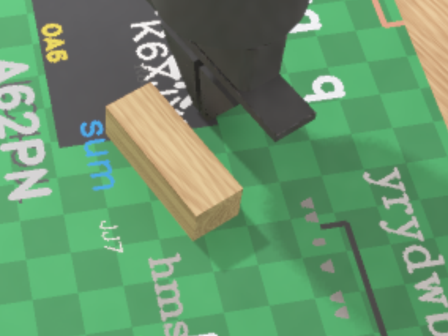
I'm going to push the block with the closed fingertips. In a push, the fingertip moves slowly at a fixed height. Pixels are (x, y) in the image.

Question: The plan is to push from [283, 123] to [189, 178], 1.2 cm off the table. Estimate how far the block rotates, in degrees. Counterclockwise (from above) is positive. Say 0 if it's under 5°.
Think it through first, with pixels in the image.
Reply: In the image, it goes mostly left.
The center of mass is at [171, 160].
The push's line passes below the center of mass.
Pushing left, below the center of mass, turns it clockwise.
Answer: -14
